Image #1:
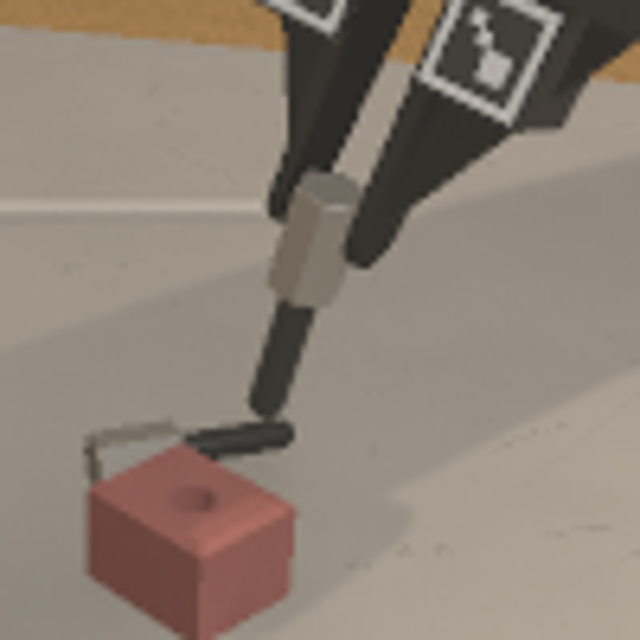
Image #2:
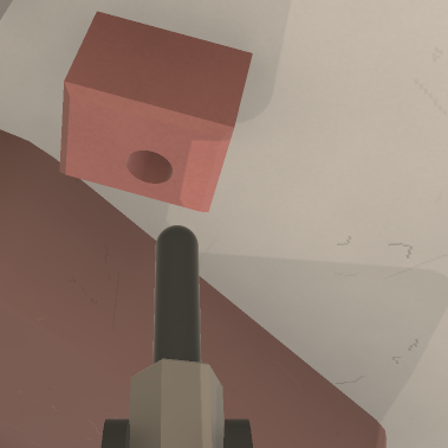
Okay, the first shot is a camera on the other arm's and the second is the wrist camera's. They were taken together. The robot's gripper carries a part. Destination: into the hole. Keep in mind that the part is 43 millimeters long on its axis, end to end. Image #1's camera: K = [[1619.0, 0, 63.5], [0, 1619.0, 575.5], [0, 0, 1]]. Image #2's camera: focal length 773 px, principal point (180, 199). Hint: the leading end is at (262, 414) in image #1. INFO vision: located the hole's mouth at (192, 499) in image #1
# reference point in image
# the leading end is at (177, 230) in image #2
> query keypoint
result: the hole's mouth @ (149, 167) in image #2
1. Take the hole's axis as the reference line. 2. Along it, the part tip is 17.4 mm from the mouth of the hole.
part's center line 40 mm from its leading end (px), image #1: (328, 206)
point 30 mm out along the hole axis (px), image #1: (198, 345)
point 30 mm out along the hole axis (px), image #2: (101, 311)
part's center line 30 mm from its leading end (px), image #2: (177, 413)
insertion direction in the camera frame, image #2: [0.22, -0.75, 0.62]
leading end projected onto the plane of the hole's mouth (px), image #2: (199, 149)
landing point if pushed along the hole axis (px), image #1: (256, 501)
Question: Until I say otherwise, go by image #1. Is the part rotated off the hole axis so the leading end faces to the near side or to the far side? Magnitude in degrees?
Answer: far side, 6°
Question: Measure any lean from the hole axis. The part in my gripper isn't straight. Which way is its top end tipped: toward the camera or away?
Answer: Toward the camera.
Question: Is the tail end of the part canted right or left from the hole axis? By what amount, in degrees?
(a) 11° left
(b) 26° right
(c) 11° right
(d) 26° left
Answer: c
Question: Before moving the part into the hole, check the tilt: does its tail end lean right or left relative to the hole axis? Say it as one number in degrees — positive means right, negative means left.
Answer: 11
